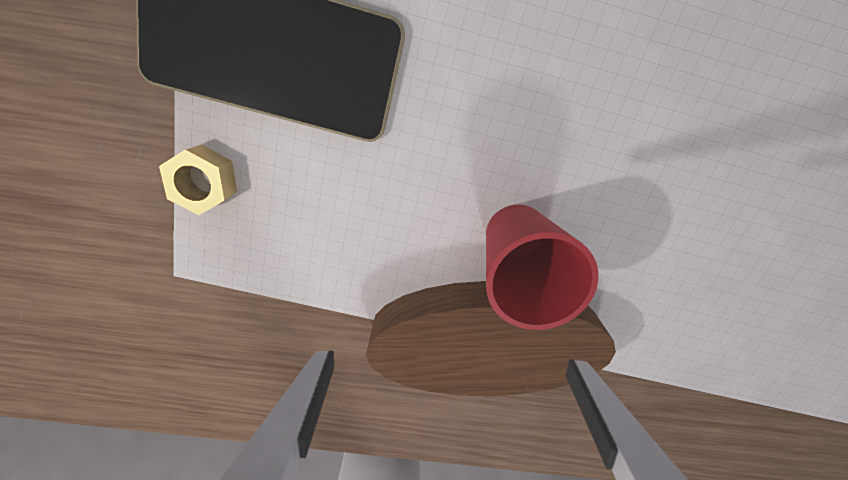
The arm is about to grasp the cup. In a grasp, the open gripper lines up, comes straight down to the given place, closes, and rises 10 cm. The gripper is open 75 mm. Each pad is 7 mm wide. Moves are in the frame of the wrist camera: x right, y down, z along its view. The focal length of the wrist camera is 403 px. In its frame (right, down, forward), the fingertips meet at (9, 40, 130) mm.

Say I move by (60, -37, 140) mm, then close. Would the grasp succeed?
Yes
